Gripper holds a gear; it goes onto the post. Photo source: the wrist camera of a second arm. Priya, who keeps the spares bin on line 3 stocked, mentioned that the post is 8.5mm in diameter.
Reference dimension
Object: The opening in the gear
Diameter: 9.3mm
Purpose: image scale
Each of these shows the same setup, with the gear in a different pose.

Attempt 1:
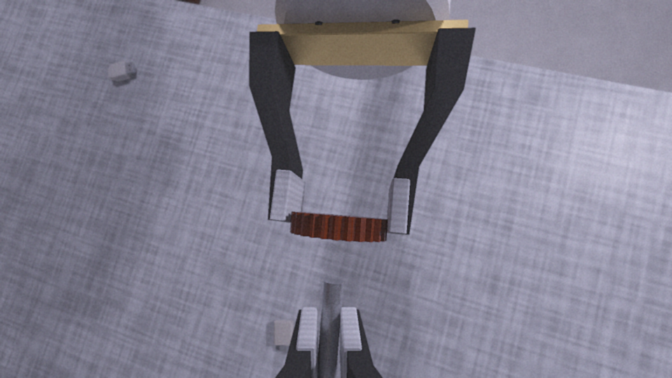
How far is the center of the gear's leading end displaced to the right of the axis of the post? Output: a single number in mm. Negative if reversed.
0.3

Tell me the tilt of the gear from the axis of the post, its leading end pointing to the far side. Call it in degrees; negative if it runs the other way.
0.0

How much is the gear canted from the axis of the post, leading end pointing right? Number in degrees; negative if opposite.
0.0
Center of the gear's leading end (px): (337, 235)
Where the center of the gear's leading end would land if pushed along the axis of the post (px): (334, 279)
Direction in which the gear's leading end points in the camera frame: [-0.08, 0.99, -0.06]

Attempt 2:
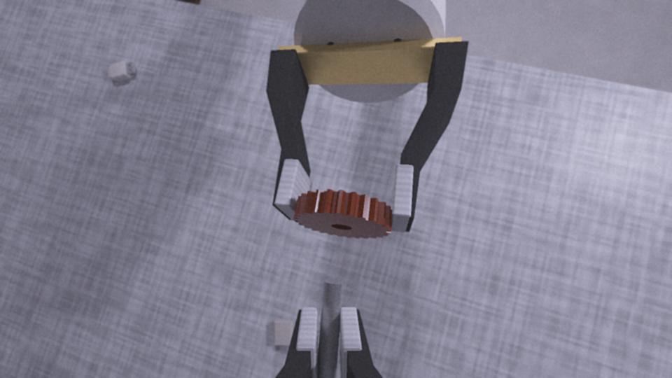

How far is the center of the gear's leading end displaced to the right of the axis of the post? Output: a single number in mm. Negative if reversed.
1.6

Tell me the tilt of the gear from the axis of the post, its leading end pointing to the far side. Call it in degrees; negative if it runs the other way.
-16.4

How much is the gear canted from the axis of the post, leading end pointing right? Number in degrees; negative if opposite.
-3.4
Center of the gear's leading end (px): (341, 227)
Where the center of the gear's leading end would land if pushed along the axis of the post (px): (337, 281)
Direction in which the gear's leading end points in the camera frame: [-0.15, 0.93, -0.34]

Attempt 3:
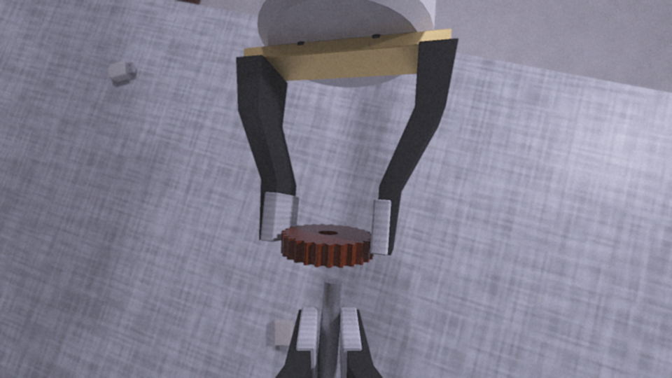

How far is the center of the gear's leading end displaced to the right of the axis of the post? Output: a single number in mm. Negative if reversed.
-3.8

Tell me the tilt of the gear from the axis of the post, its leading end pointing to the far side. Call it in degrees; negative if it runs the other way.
8.2

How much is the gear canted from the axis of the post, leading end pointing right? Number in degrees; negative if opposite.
1.7
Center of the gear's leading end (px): (327, 252)
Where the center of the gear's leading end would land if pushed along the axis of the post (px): (325, 276)
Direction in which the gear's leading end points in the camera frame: [-0.05, 1.00, 0.08]

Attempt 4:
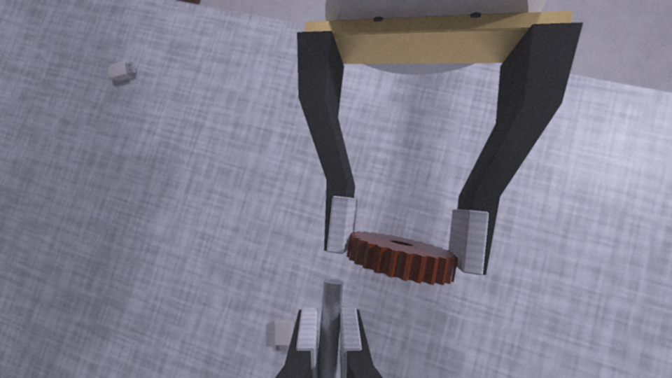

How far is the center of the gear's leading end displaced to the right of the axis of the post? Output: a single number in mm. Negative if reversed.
25.8

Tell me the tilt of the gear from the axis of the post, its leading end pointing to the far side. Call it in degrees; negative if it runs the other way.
3.5

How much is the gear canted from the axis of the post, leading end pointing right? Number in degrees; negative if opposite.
-5.9
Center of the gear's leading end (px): (397, 265)
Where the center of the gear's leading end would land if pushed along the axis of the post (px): (396, 290)
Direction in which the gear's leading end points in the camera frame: [-0.17, 0.98, 0.02]

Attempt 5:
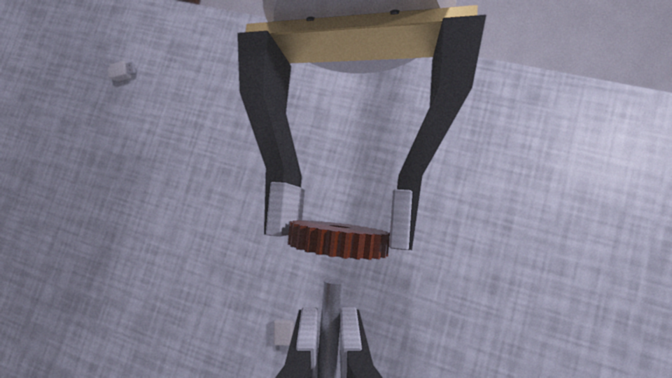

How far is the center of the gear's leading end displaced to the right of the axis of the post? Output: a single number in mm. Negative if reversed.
0.5

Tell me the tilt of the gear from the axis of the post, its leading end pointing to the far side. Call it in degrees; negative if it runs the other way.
1.8

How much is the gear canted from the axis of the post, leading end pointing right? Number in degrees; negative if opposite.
-2.0
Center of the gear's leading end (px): (337, 248)
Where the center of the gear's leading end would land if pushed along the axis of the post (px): (334, 282)
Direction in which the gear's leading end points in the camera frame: [-0.11, 0.99, -0.03]

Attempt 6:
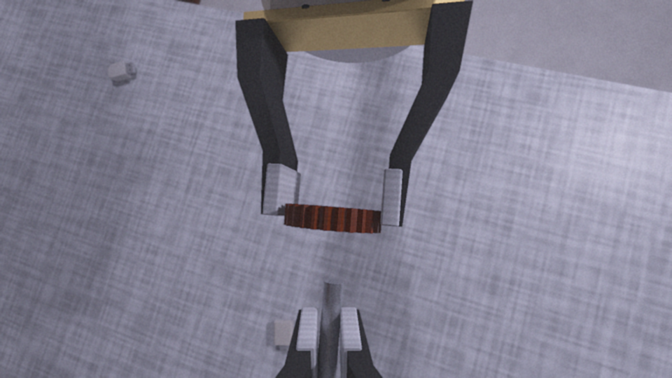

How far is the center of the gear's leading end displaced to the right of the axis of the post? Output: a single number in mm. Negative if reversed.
-2.5

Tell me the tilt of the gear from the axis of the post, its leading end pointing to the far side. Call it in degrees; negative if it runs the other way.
0.0

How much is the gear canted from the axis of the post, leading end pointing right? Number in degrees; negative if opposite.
0.0
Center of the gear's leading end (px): (332, 228)
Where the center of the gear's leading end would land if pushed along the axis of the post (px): (328, 280)
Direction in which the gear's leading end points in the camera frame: [-0.08, 0.99, -0.06]

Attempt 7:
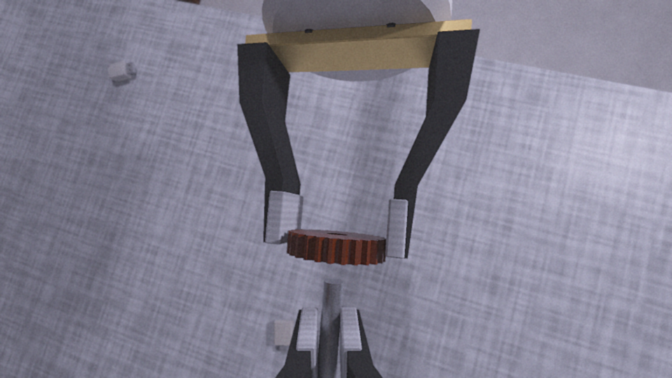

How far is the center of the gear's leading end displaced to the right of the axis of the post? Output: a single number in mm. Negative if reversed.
0.0

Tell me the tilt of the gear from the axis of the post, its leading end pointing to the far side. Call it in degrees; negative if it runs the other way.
0.0

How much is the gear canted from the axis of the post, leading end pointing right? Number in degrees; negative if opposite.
0.0
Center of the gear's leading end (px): (335, 255)
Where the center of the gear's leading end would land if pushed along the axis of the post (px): (333, 281)
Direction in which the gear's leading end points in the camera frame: [-0.08, 0.99, -0.06]
